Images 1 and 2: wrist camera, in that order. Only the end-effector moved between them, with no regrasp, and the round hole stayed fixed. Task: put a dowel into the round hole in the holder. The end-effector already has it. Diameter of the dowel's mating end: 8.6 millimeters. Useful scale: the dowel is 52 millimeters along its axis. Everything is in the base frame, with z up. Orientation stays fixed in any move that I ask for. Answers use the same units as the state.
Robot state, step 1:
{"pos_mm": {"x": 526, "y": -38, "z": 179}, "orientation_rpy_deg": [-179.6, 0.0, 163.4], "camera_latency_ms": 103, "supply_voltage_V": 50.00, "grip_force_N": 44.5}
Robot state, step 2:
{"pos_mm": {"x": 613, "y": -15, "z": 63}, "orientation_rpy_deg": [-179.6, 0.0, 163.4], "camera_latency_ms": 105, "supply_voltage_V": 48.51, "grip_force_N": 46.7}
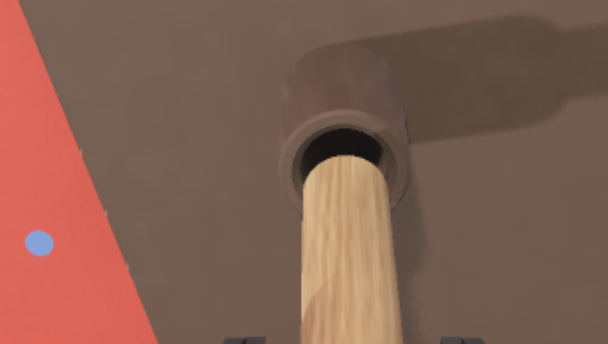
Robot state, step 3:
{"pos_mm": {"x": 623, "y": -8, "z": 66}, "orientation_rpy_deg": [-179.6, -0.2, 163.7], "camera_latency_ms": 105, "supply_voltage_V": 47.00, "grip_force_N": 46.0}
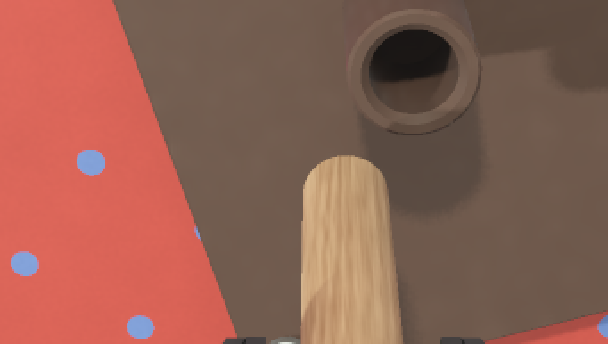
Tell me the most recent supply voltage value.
47.00 V
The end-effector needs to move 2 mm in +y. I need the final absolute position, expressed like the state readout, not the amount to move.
{"x": 623, "y": -6, "z": 66}
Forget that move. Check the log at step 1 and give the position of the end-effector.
{"x": 526, "y": -38, "z": 179}
